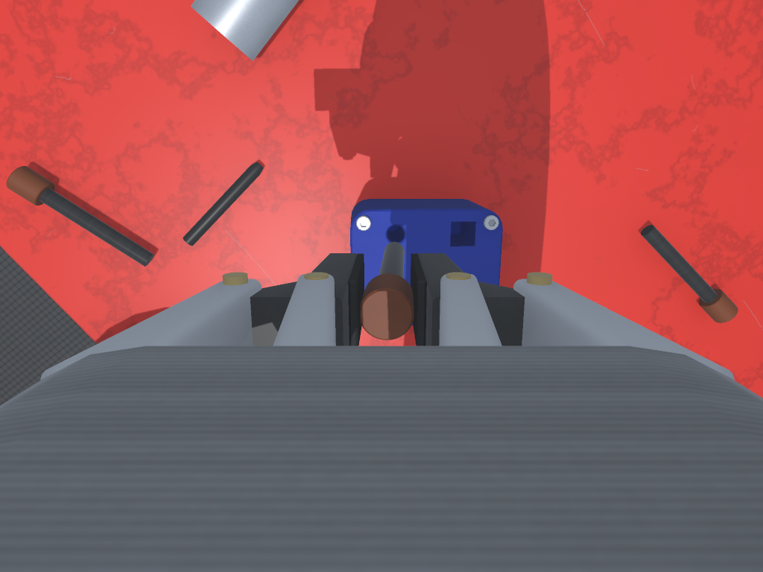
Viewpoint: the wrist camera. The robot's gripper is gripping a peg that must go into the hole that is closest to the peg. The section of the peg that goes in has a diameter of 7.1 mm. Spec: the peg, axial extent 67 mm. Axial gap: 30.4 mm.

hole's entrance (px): (396, 234)
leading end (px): (394, 251)
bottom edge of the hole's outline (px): (396, 243)
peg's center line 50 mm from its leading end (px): (389, 293)
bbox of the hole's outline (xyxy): [387, 225, 405, 243]
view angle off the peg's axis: 12.7°
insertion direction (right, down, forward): [-0.06, -0.26, 0.96]
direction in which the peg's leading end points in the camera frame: [0.04, -0.28, 0.96]
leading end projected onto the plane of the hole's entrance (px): (389, 237)

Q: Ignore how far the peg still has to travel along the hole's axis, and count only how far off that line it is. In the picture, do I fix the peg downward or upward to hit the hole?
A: Fix it upward in the picture.

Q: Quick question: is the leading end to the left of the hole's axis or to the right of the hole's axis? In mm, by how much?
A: left, 2.9 mm

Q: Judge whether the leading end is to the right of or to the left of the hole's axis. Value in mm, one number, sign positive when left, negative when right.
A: +2.9
